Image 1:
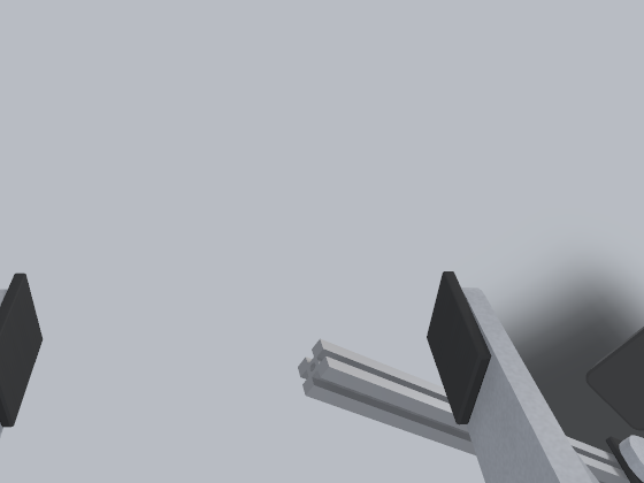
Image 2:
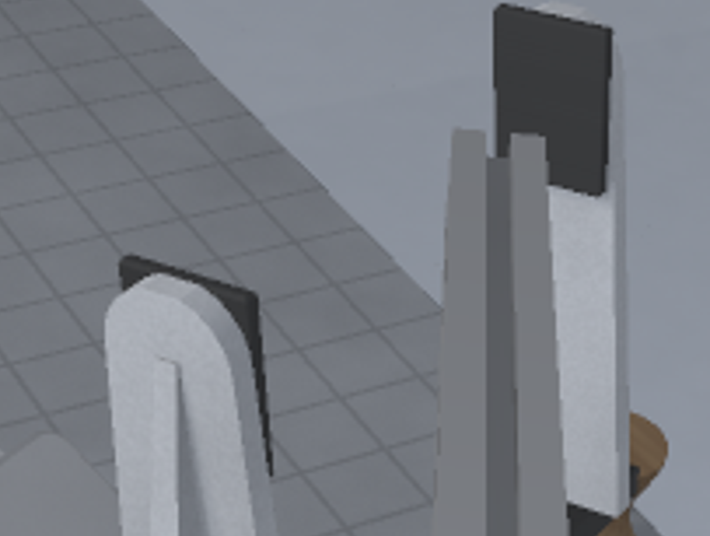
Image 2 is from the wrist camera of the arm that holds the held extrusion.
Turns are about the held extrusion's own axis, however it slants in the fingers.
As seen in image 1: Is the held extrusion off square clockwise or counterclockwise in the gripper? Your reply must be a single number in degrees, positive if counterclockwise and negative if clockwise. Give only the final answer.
+6
